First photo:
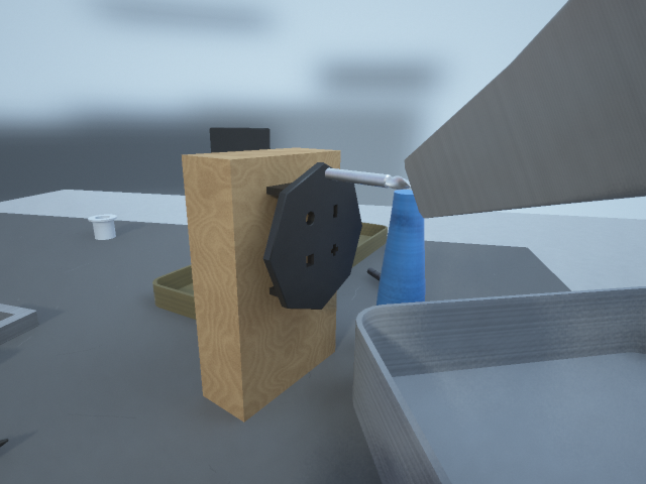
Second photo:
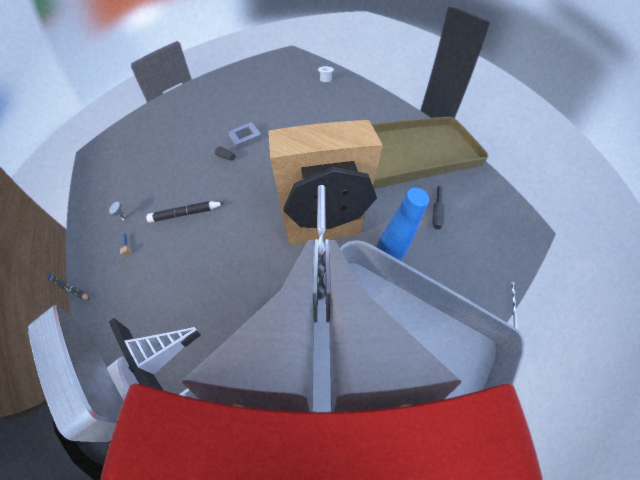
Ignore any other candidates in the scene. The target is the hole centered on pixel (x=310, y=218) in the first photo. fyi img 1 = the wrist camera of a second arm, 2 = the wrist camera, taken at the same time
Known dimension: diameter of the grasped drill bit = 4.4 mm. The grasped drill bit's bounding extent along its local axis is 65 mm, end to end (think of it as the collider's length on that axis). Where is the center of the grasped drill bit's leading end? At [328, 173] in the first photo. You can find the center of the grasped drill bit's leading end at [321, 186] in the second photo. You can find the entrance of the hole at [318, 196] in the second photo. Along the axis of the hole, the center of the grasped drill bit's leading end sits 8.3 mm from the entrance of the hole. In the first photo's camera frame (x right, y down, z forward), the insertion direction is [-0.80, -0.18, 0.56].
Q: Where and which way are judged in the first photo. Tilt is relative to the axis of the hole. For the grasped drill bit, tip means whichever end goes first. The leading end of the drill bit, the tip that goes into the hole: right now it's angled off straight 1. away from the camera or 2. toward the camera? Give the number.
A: 1
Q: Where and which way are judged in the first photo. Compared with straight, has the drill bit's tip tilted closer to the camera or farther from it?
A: Farther from the camera.
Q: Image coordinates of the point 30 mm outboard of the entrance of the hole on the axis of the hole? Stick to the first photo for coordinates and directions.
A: [375, 230]
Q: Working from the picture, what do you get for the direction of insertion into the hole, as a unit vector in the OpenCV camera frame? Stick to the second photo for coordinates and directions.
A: [-0.18, -0.87, 0.46]
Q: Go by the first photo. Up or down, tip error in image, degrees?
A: Up 1.6°
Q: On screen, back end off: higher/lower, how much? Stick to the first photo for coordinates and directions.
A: Lower, 1.6°
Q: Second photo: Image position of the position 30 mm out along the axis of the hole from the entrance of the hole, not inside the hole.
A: [327, 236]
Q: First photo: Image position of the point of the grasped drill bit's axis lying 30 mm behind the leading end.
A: [391, 181]
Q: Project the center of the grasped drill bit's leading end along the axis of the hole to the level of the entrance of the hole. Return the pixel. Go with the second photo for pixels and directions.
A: [318, 176]
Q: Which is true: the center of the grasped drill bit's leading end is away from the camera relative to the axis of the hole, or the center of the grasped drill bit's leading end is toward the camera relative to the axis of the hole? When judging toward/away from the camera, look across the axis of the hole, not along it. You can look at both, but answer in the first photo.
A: Toward
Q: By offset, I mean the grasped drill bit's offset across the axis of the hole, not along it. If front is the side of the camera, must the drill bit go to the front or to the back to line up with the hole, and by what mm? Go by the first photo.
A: To the back, 3.9 mm.
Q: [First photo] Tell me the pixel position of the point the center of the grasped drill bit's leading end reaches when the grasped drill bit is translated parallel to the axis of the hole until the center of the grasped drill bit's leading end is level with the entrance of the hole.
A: [311, 171]
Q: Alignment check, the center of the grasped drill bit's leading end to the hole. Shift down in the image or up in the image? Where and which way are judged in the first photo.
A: Down
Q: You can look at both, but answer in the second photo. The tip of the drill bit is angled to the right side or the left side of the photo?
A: It is angled to the right side.
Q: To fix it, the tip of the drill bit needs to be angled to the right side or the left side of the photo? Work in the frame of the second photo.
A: It needs to be angled to the left side.
